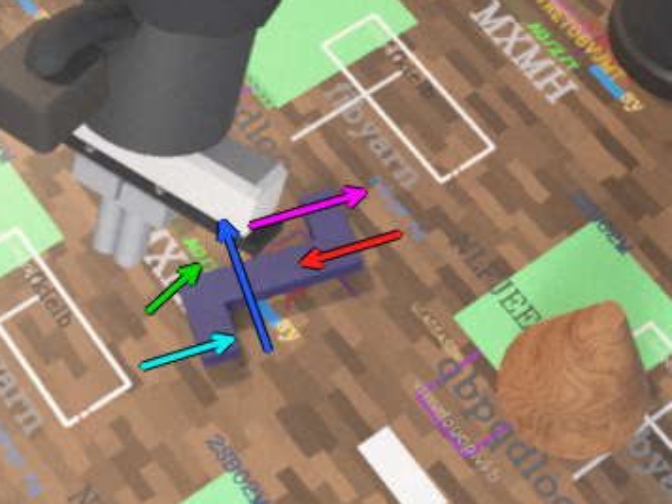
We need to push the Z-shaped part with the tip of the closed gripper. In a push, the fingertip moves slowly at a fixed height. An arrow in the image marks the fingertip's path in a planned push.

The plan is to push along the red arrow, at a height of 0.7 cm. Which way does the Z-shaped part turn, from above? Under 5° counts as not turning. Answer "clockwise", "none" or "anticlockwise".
none

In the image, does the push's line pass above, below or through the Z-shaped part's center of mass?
Through it

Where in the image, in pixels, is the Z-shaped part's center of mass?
[270, 275]

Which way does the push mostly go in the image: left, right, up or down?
left

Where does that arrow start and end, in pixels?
From [398, 234] to [304, 262]
